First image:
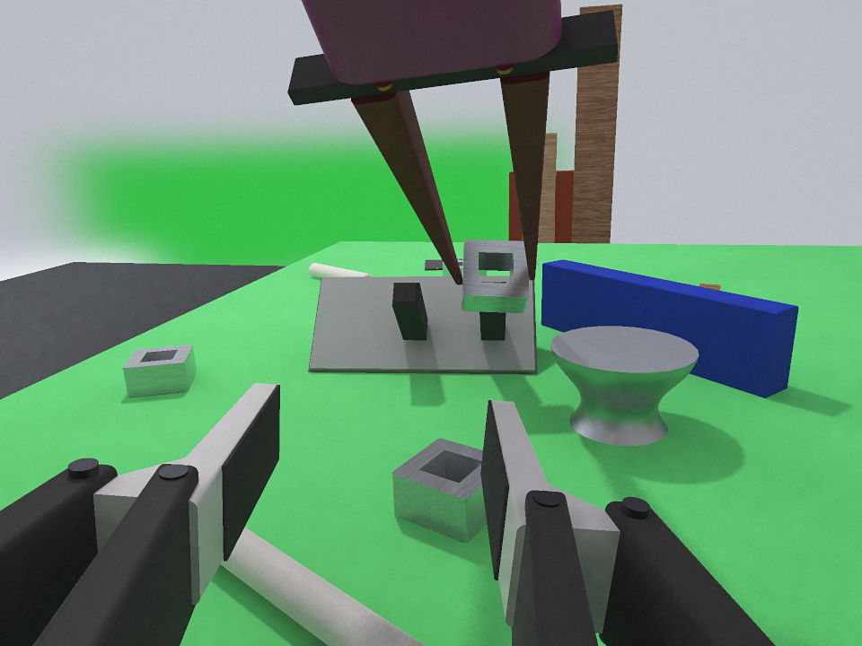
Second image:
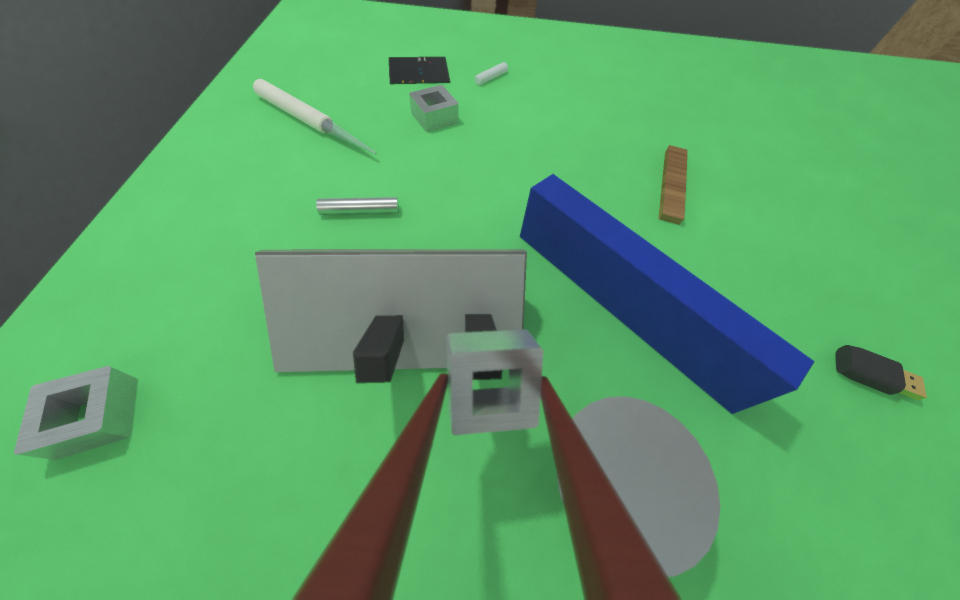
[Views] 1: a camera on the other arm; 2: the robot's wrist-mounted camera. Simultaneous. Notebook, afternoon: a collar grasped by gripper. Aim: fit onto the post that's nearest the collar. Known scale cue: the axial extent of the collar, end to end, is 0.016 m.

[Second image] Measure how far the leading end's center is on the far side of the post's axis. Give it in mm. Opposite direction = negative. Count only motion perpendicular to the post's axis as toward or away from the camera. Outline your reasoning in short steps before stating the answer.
The second image: leading end at [487, 369], post at [486, 366]
The first image: leading end at [493, 284], post at [492, 292]
Let g be the gap along the axis, d the offset away from the second image's camera, and s the offset to the right in the second image
s ≈ 0.4 mm
In the second image it looks 1.0 mm out along the axis: 0.46 g + 0.89 d = 1.0
In the first image it looks 3.3 mm out along the axis: 0.48 g - 0.86 d + 0.16 s = 3.3
Solving: g = 4.5 mm, d = -1.2 mm
Answer: -1.2
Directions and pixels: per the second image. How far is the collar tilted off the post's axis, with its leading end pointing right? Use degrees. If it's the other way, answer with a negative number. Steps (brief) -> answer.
Leading end at [487, 369]
10 mm back along its center line: [493, 383]
If it were straight, that would be at [490, 383]
The difference has a component of 2.6 px right
At about 3.08 px/mm, that's 2.6 / 3.08 = 0.8 mm
Its tail end leans asin(0.8 / 10) = 5° that way, so its leading end points left
Answer: -5
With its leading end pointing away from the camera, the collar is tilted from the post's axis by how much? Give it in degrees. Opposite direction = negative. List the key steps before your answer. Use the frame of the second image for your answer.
Leading end at [487, 369]
10 mm back along its center line: [493, 383]
If it were straight, that would be at [490, 383]
The difference has a component of 0.5 px away from the camera
At about 2.74 px/mm, that's 0.5 / 2.74 = 0.2 mm
Its tail end leans asin(0.2 / 10) = 1° that way, so its leading end points toward the camera
Answer: -1
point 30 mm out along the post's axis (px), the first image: [492, 258]
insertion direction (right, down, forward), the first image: [0.09, 0.44, 0.89]
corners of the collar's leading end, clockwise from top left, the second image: [446, 333], [528, 329], [525, 401], [447, 407]
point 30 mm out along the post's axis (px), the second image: [495, 414]
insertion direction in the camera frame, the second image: [-0.07, -0.28, 0.96]
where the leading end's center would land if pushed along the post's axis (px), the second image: [486, 363]
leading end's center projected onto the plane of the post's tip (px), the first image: [493, 289]
